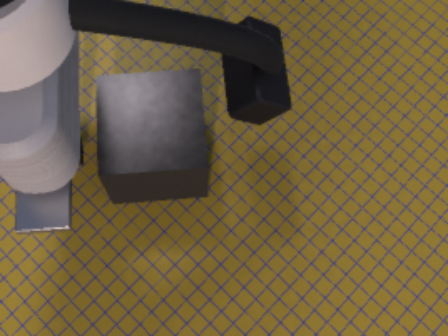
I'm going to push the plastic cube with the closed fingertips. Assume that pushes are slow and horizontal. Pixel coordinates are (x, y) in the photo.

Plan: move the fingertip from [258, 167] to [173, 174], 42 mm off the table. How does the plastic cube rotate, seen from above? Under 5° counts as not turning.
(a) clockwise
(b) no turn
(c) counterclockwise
a
